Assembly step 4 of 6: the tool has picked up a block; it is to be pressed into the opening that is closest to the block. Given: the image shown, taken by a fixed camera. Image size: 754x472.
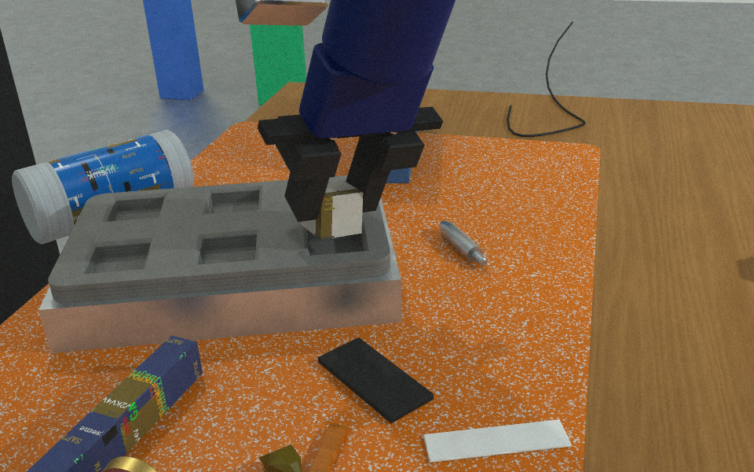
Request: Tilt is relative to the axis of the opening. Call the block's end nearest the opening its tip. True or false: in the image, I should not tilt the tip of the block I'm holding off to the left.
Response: True

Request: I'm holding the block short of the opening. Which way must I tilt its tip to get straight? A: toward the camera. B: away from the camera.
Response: B

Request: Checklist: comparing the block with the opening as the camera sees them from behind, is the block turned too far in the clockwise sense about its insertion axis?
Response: No

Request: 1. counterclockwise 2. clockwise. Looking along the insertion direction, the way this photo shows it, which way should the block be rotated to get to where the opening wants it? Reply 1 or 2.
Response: 2

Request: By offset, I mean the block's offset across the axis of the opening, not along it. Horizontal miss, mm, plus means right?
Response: -1.9 mm
